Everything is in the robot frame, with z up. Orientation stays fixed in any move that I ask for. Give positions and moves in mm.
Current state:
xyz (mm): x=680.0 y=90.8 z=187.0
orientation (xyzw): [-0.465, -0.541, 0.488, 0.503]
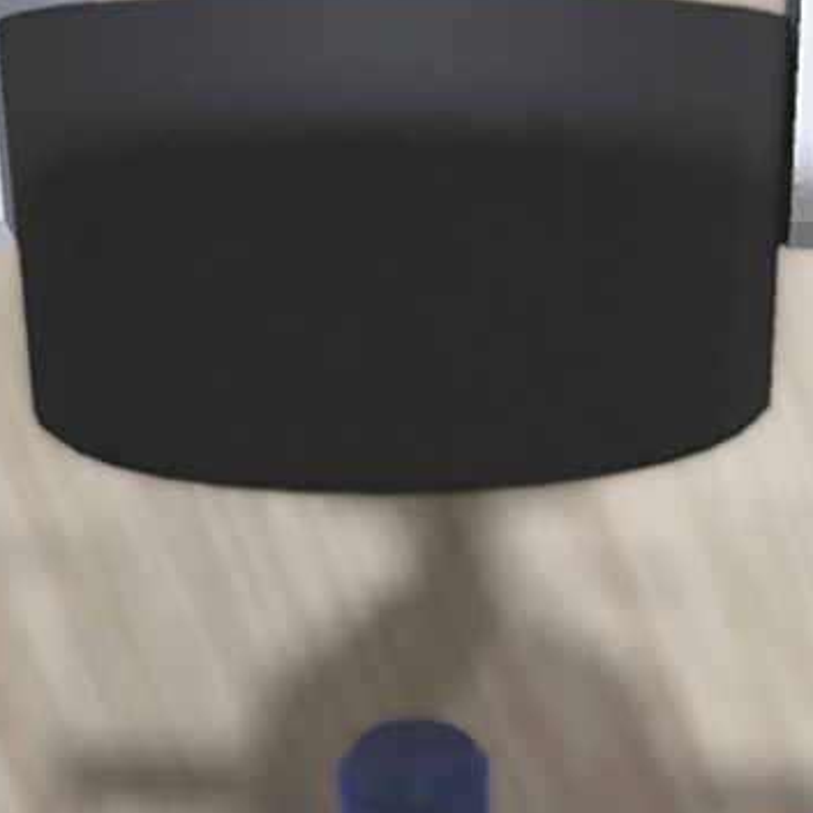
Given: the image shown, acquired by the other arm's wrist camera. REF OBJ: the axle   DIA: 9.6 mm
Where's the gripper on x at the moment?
680.0
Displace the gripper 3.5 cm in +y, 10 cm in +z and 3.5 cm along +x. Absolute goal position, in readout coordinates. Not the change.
x=715.0 y=125.8 z=287.0
